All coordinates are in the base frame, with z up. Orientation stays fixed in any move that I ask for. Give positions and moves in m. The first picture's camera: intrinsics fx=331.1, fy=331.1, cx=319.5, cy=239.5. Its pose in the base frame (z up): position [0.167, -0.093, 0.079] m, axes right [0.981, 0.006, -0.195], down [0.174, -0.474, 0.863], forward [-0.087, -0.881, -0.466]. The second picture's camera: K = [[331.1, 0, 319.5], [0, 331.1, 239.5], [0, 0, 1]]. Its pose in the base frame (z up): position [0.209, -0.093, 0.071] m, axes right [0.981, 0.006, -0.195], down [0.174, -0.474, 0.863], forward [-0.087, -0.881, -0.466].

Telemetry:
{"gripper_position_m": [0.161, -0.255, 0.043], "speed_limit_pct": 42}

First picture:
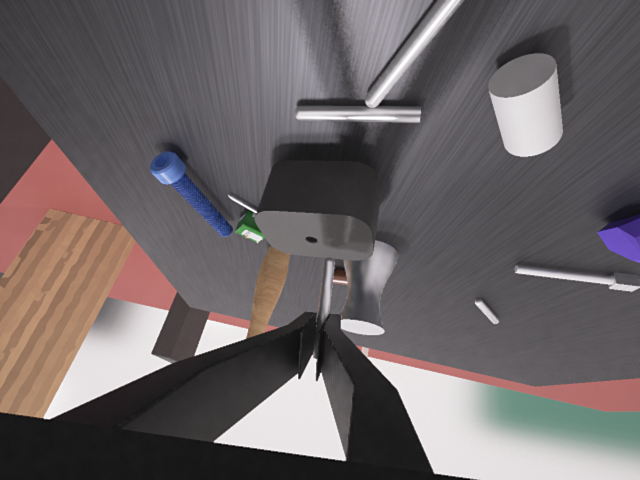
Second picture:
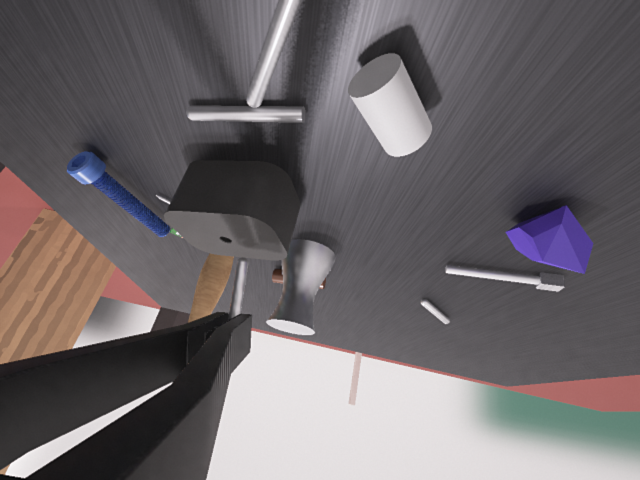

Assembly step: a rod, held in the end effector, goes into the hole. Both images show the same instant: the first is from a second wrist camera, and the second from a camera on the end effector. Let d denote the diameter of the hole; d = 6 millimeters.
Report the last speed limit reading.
42%
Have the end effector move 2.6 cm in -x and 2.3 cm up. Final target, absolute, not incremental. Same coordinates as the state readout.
[0.135, -0.255, 0.066]
